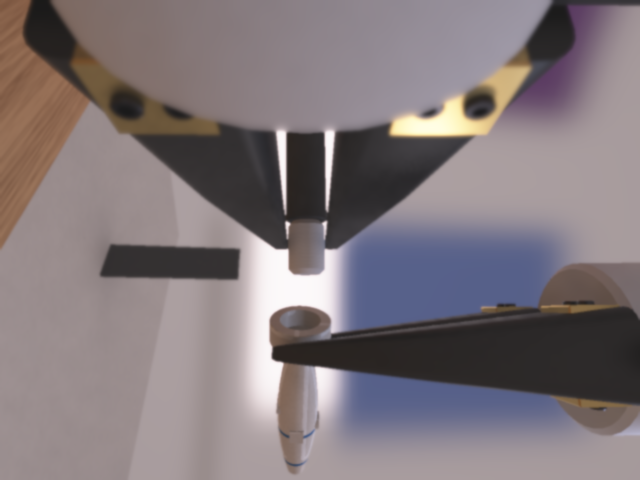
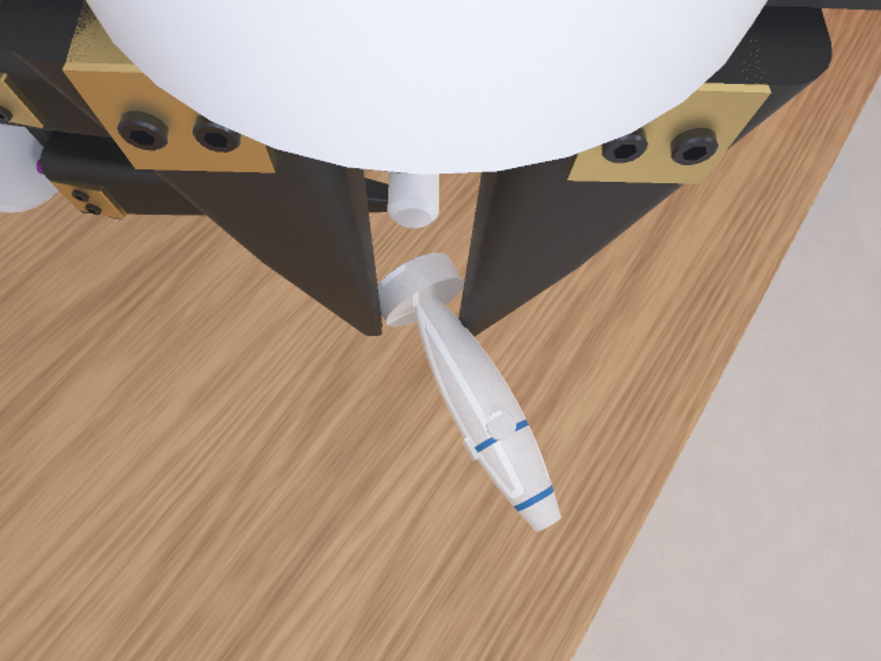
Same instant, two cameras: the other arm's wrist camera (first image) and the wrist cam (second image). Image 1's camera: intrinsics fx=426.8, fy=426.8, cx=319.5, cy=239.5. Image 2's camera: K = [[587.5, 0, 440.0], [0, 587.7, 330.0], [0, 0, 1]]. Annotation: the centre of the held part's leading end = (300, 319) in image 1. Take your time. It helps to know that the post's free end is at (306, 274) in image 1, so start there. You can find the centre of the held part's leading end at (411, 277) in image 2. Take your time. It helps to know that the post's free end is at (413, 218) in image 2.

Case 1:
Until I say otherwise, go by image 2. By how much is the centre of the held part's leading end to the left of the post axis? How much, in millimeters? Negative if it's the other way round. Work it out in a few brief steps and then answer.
Leading end at (411, 277), post at (413, 218)
Gap along the axis ≈ 17.4 mm
Pushed straight on, it lands at (412, 223)
Its miss has a component of 0.5 px left
Scale that way ≈ 3.48 px/mm
Offset = 0.5 / 3.48 = 0.1 mm
Final answer: 0.1
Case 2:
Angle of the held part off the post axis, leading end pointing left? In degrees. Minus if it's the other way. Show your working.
Leading end at (411, 277)
50 mm back along its center line: (500, 437)
If it were straight, that would be at (406, 459)
The difference has a component of 93.6 px right
At about 3.92 px/mm, that's 93.6 / 3.92 = 23.9 mm
Its rear end leans asin(23.9 / 50) = 29° that way, so its leading end points left
Final answer: 29
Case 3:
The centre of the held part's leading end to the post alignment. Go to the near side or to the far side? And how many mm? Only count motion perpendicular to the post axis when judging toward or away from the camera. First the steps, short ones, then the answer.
Image 2: leading end at (411, 277), post at (413, 218)
Image 1: leading end at (300, 319), post at (306, 274)
Let g be the gap along the axis, d the offset away from image 2's camera, and s the offset to the right in image 2
s ≈ -0.1 mm
In image 2 it looks 16.2 mm out along the axis: 0.86 g + 0.51 d = 16.2
In image 1 it looks -2.5 mm across the axis (right is positive): -1.0 d - 0.02 s = -2.5
Solving: g = 17.4 mm, d = 2.5 mm
Final answer: 2.5 mm to the near side
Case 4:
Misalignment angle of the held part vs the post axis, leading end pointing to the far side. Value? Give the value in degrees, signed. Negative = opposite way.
-2
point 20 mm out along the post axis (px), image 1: (307, 326)
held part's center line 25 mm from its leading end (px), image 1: (298, 373)
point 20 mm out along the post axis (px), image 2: (411, 282)
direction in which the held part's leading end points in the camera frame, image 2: [-0.47, -0.85, 0.25]
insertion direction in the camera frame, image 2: [0.00, -0.94, 0.35]
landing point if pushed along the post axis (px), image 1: (300, 274)
